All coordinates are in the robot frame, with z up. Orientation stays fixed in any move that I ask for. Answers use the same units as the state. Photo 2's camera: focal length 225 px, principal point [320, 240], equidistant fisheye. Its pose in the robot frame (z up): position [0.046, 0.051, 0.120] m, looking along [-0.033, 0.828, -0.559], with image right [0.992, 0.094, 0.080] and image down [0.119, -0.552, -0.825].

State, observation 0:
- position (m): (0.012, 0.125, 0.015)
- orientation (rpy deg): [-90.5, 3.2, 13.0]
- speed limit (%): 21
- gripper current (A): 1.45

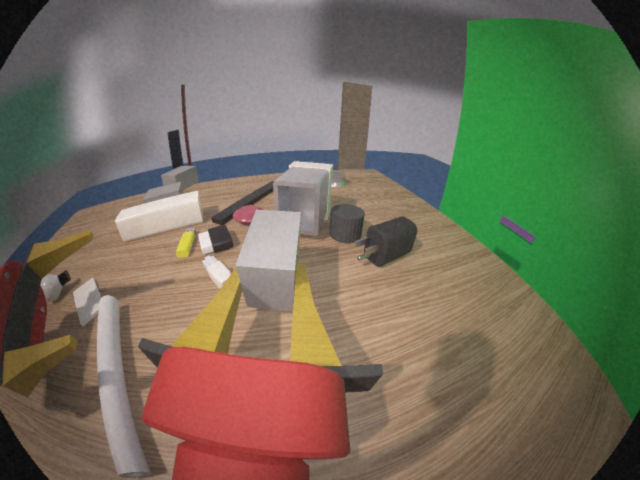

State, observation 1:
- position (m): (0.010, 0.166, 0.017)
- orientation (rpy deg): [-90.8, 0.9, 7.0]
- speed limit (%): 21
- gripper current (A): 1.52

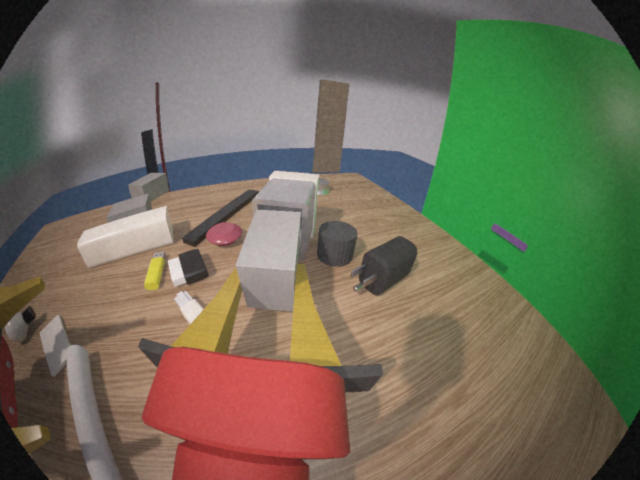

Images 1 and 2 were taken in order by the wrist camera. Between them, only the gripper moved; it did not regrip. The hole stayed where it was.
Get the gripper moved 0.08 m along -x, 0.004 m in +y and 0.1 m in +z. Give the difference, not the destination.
(-0.080, 0.004, 0.100)
